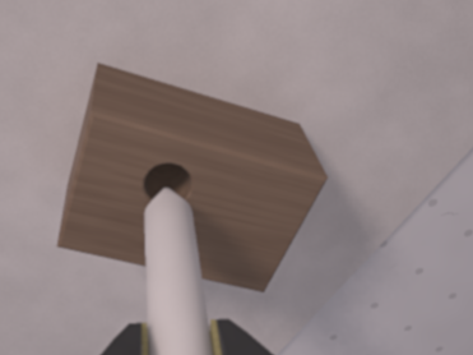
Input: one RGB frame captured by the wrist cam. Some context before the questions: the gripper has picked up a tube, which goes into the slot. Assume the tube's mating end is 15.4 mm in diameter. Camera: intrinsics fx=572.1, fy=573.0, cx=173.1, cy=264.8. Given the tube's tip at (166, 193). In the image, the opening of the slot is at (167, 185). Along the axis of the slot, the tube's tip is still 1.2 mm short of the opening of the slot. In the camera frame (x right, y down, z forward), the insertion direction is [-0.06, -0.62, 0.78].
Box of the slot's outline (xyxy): [144, 164, 191, 205]
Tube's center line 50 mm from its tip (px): (174, 289)
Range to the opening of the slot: 19.6 cm
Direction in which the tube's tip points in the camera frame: [-0.06, -0.62, 0.78]
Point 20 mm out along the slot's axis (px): (171, 218)
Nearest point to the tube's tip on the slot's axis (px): (168, 187)
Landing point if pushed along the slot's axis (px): (166, 191)
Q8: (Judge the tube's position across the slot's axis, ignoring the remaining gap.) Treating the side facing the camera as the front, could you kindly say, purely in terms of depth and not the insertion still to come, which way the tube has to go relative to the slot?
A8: Toward the front
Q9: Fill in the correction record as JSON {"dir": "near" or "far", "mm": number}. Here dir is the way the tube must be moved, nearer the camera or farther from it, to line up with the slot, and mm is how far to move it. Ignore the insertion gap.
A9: {"dir": "near", "mm": 2}
